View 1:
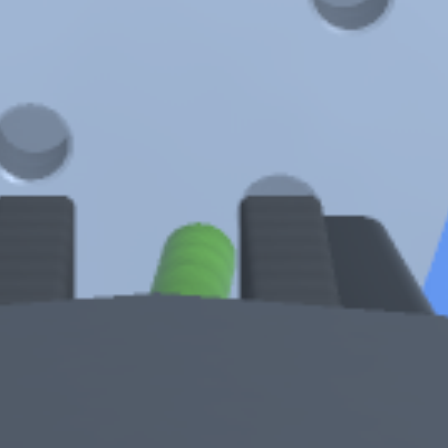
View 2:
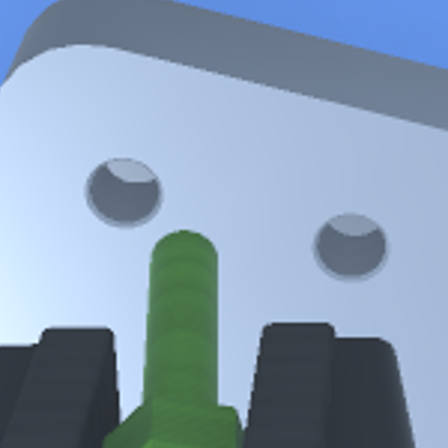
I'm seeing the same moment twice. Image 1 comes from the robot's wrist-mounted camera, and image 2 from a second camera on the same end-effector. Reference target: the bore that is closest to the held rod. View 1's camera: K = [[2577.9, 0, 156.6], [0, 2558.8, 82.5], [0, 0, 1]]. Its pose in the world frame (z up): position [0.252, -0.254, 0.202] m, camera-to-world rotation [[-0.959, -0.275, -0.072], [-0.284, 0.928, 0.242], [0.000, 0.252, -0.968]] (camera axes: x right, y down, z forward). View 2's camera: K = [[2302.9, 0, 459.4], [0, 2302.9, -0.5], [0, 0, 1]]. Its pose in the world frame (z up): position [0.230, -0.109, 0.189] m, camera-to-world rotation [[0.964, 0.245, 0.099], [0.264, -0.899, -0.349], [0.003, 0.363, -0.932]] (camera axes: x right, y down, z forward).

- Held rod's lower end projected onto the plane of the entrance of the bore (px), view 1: (197, 210)
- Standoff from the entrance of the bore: 11.1 mm
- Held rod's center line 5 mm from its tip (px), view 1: (194, 277)
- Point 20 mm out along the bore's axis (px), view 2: (89, 308)
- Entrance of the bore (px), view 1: (279, 215)
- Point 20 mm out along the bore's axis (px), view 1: (292, 302)
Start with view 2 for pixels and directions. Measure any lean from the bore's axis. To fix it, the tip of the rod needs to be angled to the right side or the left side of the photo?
It needs to be angled to the right side.
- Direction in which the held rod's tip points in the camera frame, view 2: [-0.10, -0.37, 0.93]
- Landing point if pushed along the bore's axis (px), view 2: (198, 196)
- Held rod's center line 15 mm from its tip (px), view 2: (181, 352)
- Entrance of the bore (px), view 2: (123, 193)
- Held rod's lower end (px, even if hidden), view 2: (184, 257)
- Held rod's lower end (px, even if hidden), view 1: (199, 256)
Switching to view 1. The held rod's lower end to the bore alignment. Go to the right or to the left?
Right
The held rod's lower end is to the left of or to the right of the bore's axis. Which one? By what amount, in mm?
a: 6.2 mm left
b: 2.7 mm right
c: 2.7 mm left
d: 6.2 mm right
a
